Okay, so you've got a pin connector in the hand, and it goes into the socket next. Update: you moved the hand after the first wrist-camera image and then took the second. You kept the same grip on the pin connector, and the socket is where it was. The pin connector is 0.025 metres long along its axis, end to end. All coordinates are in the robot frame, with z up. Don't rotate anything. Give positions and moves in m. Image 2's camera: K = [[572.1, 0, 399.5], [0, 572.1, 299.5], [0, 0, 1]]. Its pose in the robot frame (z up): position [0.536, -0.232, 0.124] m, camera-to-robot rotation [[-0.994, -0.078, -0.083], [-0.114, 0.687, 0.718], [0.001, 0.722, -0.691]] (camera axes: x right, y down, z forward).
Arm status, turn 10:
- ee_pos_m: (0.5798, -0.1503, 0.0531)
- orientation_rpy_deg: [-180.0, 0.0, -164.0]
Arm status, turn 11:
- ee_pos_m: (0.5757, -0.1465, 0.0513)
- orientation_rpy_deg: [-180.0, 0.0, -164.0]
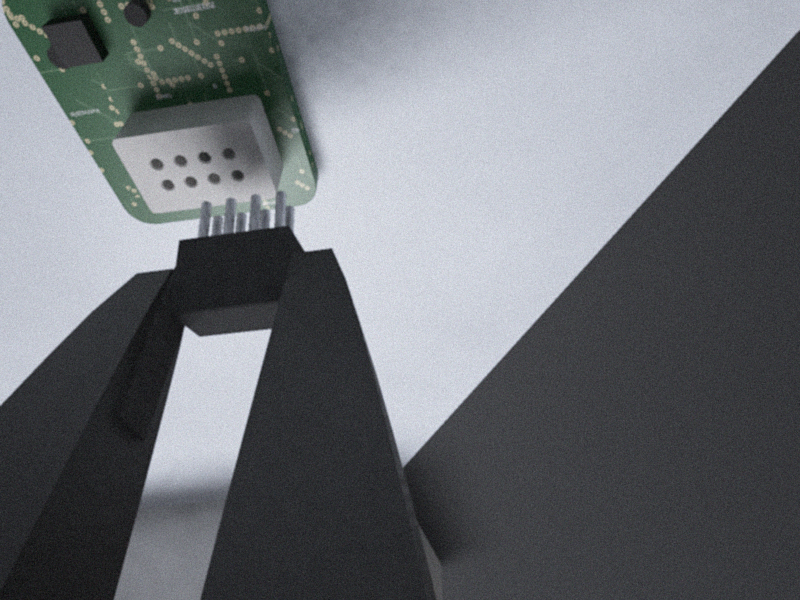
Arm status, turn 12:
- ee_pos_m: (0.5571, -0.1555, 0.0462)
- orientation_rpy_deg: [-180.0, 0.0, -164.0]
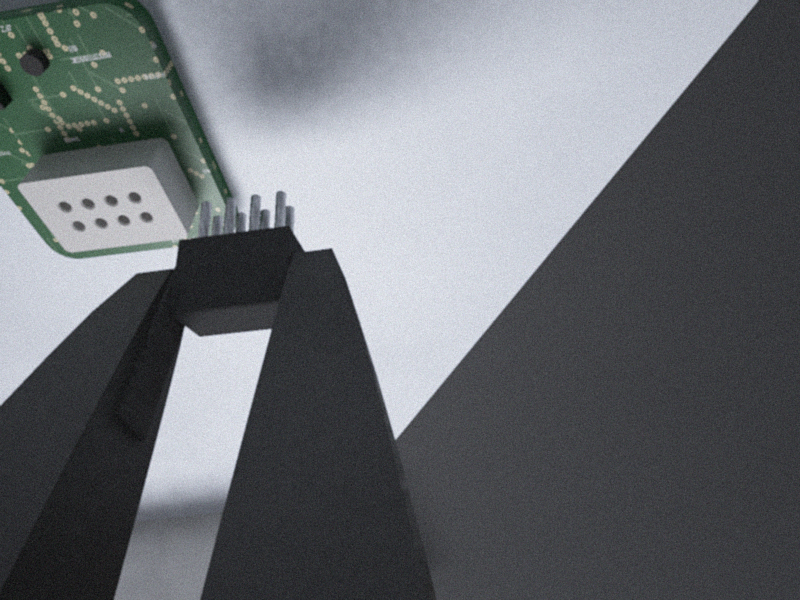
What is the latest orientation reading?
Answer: [-180.0, 0.0, -164.0]
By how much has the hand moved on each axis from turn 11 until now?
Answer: (-0.0186, -0.0090, -0.0051)
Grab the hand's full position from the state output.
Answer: (0.5571, -0.1555, 0.0462)
